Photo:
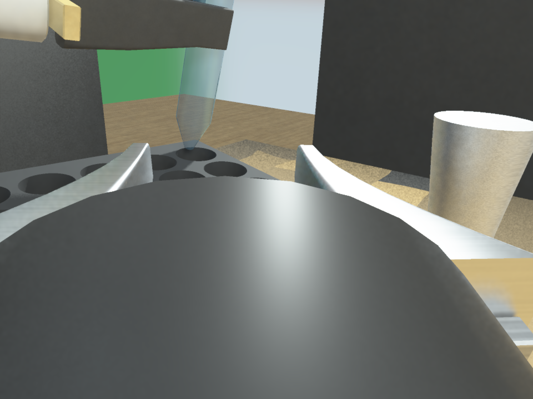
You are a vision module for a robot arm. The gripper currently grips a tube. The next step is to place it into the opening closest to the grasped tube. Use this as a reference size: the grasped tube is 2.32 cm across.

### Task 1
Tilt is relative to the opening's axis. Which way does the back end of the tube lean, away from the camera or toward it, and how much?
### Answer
Toward the camera, 3 degrees.
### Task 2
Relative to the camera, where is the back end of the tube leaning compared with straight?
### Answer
Toward the camera
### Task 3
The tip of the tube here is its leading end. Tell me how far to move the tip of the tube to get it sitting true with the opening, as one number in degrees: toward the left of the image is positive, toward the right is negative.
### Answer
-8°
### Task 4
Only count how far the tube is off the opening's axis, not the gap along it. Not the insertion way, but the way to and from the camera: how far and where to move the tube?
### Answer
9 mm closer to the camera
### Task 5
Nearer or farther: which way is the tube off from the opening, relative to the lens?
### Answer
Farther
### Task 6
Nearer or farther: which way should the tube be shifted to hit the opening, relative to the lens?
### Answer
Nearer
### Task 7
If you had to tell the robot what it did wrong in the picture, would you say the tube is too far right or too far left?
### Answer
I'd say it's too far left.
